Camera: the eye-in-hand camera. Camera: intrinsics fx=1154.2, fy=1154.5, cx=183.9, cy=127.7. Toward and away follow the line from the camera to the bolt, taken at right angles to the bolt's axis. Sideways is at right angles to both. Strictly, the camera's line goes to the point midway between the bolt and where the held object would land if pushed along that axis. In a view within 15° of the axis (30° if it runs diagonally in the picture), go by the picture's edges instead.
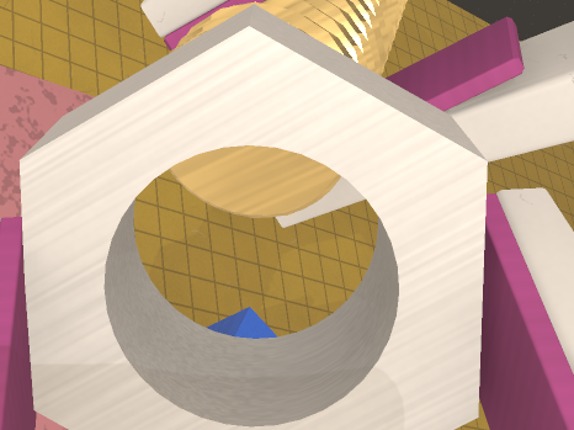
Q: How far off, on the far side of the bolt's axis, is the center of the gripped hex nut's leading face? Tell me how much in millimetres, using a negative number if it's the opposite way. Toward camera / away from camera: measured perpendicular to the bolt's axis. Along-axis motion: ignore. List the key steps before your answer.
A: Leading end at (254, 223), bolt at (247, 128)
Gap along the axis ≈ 11.7 mm
Pushed straight on, it lands at (278, 170)
Its miss has a component of 24.4 px farther from the camera
Scale that way ≈ 7.97 px/mm
Offset = 24.4 / 7.97 = 3.1 mm
Answer: +3.1

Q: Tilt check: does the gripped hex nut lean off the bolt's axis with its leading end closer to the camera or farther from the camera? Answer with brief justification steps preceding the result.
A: If it were straight, the gripped hex nut would be seen about 33° from end-on
It's seen about 16° from end-on
Its back end leans 33 - 16 = 17° closer to the camera, so its leading end points farther from the camera
Answer: Farther

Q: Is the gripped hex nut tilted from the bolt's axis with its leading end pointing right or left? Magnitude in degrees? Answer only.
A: Left, 5°

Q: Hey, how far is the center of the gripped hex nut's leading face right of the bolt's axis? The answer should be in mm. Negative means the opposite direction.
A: +5.1

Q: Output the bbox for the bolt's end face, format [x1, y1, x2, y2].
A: [152, 34, 345, 215]

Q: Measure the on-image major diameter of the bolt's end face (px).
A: 199 px

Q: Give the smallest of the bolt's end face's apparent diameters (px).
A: 174 px

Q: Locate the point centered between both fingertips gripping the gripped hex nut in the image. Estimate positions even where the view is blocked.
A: (248, 270)

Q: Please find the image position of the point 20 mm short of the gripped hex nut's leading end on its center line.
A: (250, 287)

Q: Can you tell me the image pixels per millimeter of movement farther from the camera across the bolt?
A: 8.1
